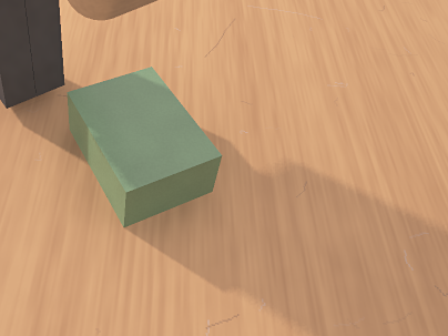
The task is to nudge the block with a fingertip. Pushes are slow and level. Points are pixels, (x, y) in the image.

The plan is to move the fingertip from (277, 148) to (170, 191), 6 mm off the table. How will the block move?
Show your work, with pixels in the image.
In the image, it goes mostly left.
The center of mass is at (138, 141). Projected to the push's height, it's at (138, 148).
The push's line passes below the center of mass.
Pushing left, below the center of mass, turns it clockwise.
Answer: It slides, and turns clockwise by about 45° (seen from above).
